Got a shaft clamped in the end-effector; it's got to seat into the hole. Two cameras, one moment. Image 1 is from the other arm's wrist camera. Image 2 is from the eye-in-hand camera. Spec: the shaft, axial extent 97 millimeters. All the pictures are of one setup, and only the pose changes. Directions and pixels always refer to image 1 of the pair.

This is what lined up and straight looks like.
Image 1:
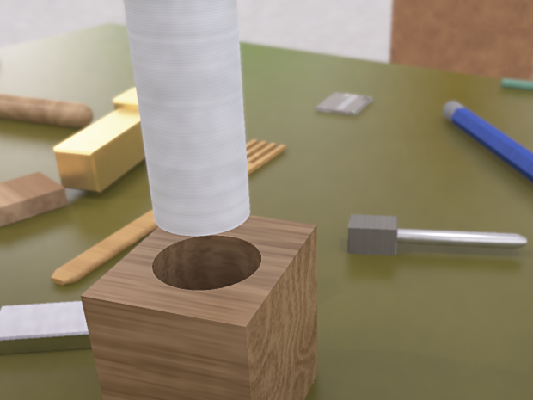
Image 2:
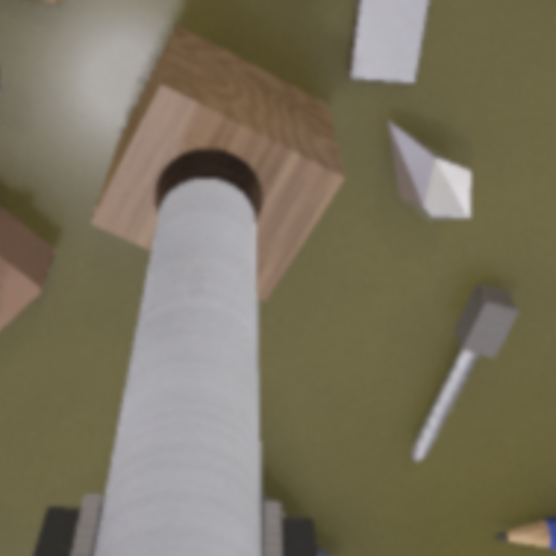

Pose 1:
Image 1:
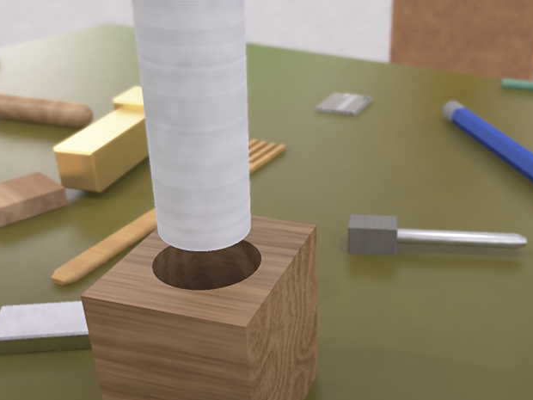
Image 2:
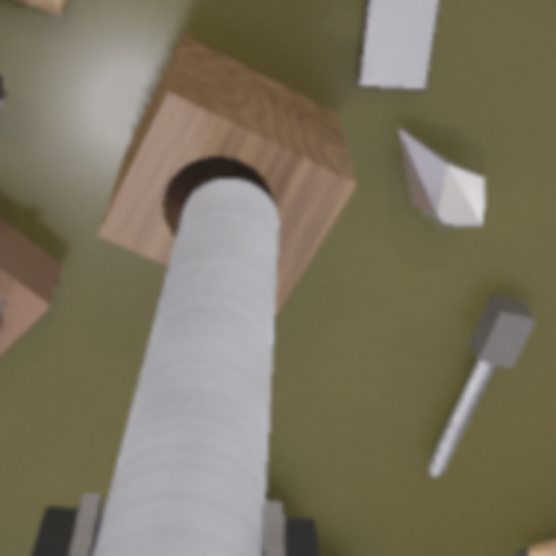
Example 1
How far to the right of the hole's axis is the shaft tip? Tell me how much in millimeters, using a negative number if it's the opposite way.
0
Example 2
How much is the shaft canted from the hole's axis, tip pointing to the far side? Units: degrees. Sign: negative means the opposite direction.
3
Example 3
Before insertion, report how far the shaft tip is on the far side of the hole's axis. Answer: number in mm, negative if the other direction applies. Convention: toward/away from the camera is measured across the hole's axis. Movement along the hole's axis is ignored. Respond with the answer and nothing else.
3
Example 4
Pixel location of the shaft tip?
(204,226)
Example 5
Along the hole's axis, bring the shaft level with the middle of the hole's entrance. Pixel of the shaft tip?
(207,254)
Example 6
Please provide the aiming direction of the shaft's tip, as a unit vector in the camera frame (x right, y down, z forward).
[-0.05, 0.84, 0.55]

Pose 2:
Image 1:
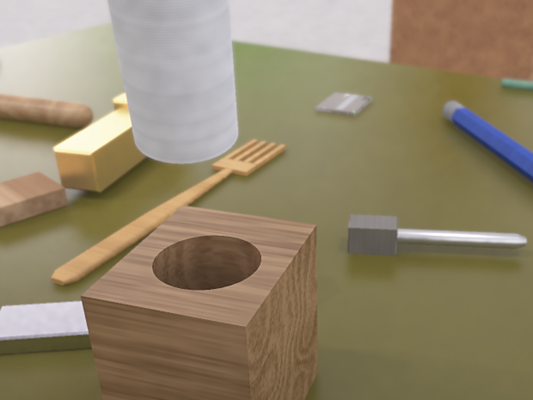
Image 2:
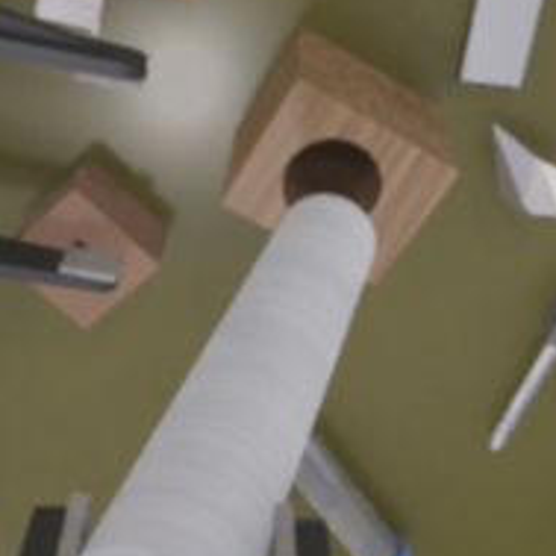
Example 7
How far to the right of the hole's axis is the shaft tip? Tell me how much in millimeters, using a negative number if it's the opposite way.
-1
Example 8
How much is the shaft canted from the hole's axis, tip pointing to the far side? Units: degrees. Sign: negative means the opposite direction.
13
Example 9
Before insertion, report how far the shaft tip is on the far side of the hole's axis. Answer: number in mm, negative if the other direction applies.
-2
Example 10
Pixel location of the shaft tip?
(186,133)
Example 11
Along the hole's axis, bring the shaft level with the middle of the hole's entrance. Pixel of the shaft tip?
(200,265)
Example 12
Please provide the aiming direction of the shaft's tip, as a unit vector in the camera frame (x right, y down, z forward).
[-0.04, 0.73, 0.69]

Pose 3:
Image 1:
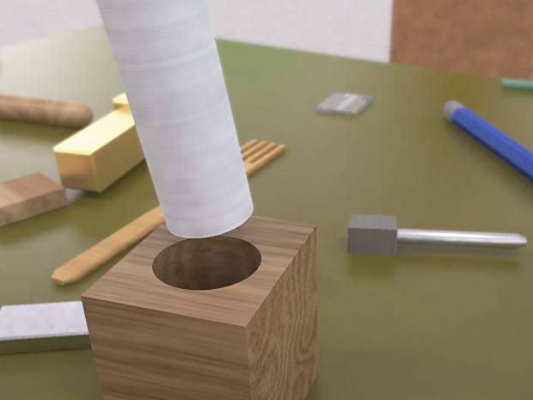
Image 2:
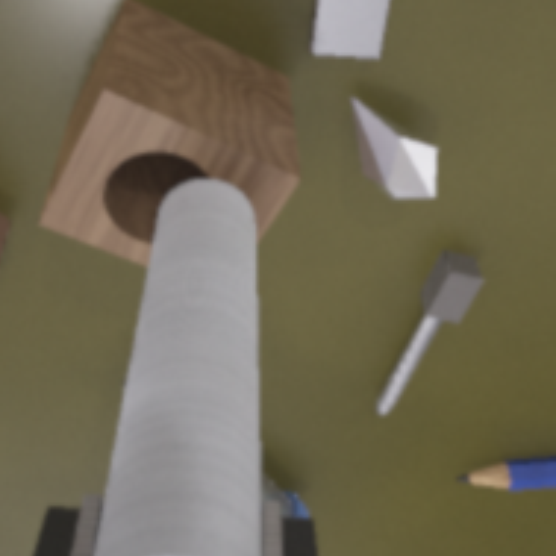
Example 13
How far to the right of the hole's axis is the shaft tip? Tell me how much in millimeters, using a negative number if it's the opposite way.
2
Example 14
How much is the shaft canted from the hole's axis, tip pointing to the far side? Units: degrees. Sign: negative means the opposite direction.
1
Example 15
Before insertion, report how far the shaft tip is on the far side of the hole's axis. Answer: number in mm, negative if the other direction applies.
10
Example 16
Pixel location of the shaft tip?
(210,215)
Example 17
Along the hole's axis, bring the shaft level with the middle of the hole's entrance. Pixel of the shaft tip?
(212,239)
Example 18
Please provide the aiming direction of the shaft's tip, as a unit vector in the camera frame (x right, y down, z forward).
[0.13, 0.83, 0.54]

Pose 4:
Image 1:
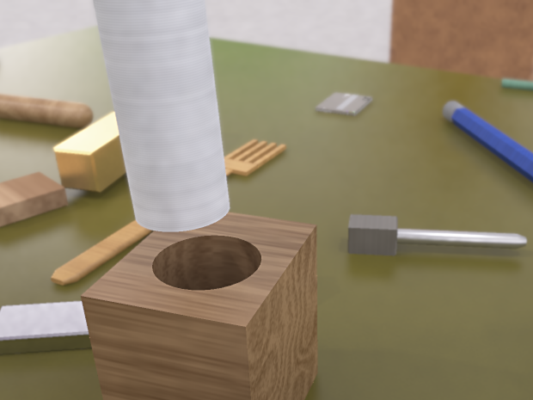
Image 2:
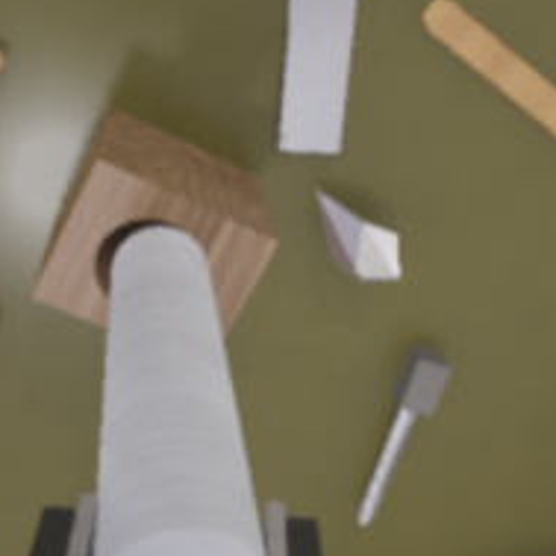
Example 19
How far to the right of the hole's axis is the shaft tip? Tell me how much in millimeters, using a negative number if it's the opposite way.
-4
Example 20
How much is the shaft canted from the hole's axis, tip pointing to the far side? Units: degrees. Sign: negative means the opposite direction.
-2
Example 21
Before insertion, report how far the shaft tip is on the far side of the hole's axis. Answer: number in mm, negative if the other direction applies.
3
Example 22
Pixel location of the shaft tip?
(183,210)
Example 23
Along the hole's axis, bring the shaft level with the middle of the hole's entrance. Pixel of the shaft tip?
(188,256)
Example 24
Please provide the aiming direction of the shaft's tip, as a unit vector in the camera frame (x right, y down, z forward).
[0.03, 0.87, 0.49]
